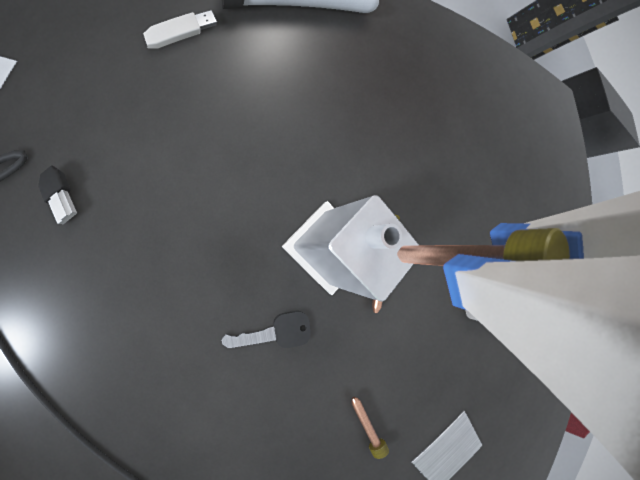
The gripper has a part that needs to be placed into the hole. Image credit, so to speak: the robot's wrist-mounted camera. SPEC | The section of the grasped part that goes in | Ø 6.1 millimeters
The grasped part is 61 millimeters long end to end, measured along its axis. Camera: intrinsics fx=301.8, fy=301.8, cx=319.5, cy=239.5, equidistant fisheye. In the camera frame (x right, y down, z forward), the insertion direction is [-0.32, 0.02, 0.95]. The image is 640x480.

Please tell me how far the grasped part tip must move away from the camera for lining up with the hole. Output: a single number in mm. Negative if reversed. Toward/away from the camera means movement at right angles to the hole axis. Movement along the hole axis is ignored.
-1.5
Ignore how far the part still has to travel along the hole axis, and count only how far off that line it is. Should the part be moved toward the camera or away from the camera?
toward the camera
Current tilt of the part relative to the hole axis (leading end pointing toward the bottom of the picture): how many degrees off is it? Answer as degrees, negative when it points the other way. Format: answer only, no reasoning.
0
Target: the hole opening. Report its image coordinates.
x=391, y=236
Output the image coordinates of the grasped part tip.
x=399, y=253
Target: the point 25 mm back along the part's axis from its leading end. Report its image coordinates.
x=446, y=255
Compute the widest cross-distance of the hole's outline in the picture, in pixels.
19
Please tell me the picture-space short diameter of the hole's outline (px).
15
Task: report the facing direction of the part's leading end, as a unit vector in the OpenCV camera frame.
[-0.32, 0.02, 0.95]
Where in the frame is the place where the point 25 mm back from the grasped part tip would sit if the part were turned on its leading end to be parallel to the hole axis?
x=446, y=255
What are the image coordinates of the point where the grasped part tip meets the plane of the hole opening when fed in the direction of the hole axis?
x=395, y=253
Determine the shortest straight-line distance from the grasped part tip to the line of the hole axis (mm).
6.6
